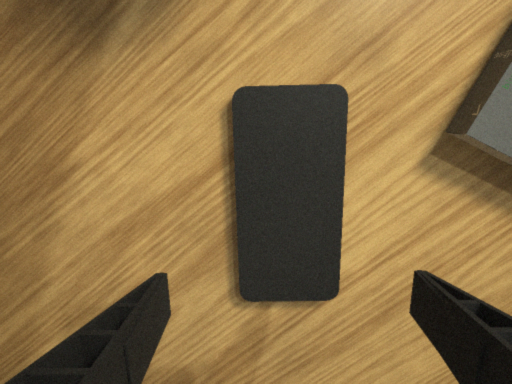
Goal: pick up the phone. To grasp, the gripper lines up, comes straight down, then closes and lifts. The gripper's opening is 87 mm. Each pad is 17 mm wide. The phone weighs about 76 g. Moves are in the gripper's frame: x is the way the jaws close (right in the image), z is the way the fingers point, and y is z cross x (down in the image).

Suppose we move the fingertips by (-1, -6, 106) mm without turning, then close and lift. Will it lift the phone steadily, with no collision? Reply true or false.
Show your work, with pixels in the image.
Open fingertips: (209, 199) and (337, 197)
Their height above the table: 5 mm
Way in: a finger hits the phone at (341, 186).
Answer: false
